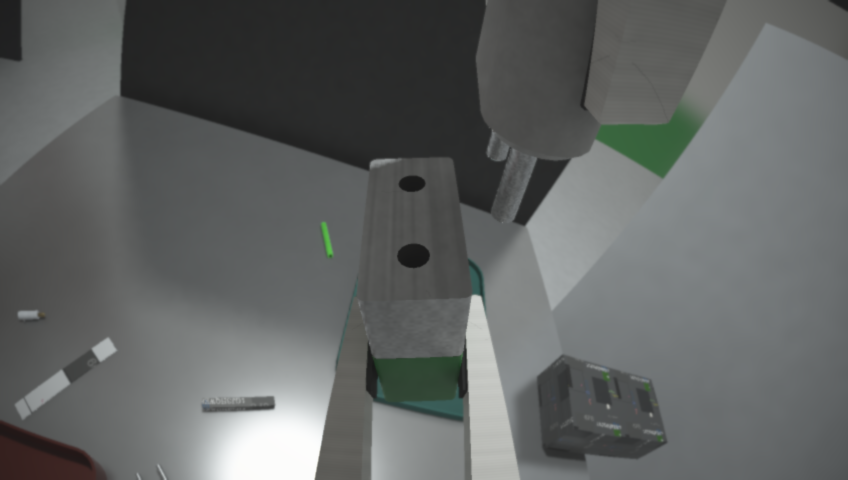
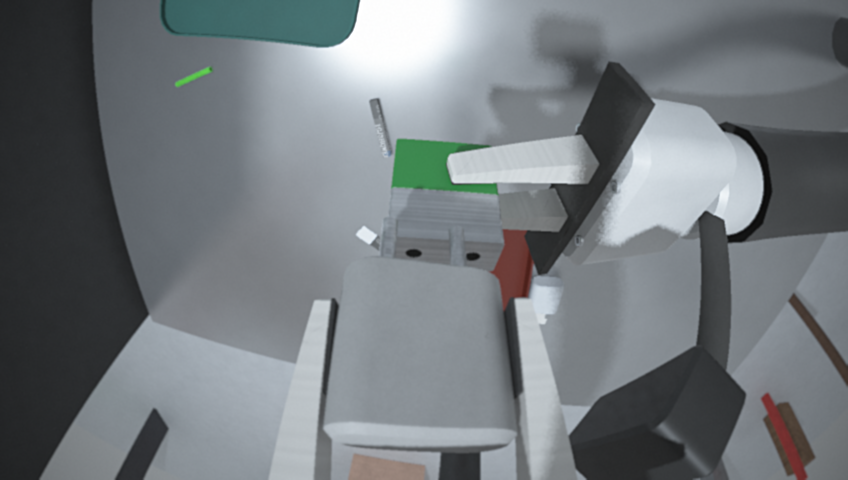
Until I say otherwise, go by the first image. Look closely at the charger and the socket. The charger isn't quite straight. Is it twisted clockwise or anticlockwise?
clockwise
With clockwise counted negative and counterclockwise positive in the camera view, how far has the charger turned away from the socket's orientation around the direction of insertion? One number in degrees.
-7°
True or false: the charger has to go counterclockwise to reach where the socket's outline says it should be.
True.
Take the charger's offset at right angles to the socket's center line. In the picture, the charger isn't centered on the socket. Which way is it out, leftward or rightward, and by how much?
Rightward, 15.8 mm
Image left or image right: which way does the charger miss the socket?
Image right
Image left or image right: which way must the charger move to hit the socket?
Image left
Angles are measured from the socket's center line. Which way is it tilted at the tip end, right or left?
left
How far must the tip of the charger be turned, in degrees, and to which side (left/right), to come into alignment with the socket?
8 degrees, right
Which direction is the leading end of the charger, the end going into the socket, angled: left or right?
left
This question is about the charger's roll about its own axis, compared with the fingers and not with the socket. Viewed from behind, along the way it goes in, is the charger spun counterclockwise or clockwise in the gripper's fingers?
clockwise
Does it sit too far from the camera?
Yes.
